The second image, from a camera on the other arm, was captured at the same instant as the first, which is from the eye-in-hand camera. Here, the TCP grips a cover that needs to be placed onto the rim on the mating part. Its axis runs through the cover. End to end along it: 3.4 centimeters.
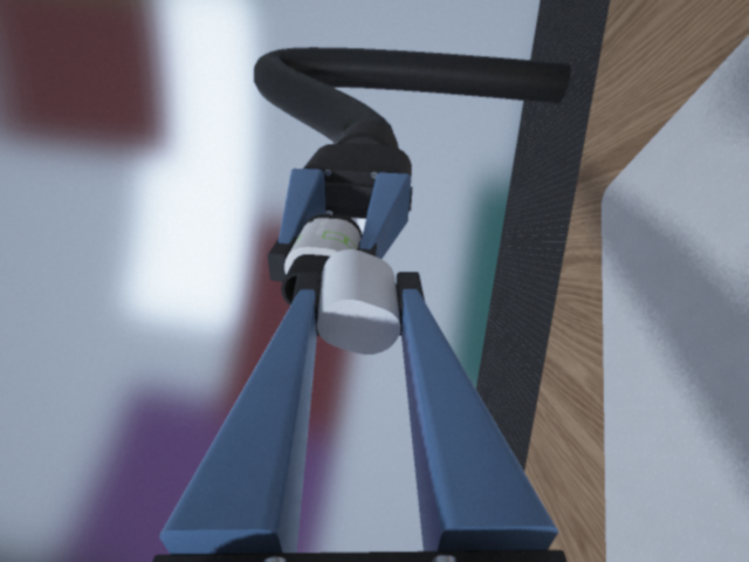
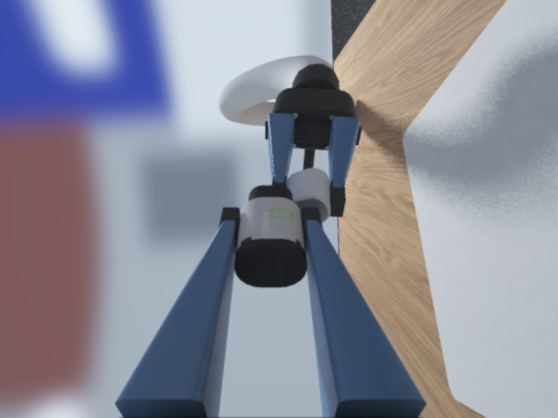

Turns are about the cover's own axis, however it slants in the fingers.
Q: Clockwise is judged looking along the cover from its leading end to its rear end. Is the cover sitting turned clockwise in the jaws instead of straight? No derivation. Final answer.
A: No
